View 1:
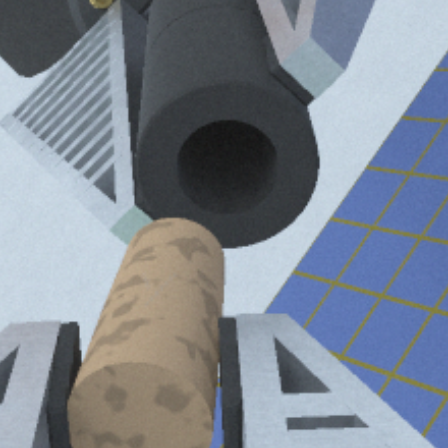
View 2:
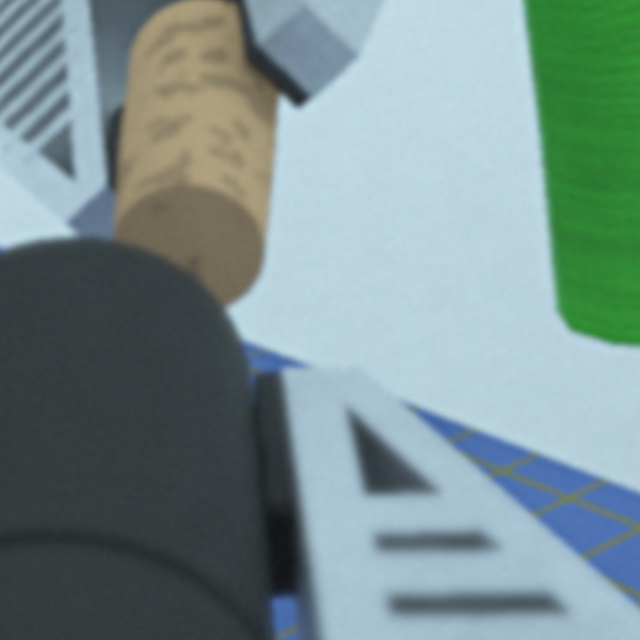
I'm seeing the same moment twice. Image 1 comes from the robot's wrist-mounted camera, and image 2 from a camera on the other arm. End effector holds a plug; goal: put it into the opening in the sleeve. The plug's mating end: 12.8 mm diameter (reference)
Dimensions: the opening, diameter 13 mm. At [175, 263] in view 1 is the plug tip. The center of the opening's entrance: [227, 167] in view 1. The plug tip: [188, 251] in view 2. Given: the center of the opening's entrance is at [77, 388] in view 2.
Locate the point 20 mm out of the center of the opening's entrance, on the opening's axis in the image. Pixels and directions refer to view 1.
[233, 240]

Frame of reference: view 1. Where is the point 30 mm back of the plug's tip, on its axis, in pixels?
[140, 416]

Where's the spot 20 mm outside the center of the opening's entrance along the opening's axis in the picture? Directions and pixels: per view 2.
[87, 252]

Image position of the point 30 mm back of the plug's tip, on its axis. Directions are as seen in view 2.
[204, 74]

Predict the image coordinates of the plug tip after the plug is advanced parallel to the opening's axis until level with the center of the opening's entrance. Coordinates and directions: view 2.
[193, 366]

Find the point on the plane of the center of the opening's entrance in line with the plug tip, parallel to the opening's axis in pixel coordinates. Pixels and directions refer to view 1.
[176, 200]

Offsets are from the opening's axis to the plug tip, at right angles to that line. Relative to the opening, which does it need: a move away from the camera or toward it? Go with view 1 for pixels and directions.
toward

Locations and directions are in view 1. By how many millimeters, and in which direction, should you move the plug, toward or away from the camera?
4 mm toward the camera

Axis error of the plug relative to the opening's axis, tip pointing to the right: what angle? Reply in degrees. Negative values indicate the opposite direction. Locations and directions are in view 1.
+6

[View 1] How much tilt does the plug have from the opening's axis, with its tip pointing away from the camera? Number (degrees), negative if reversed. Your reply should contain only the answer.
0

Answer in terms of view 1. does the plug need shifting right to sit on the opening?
yes
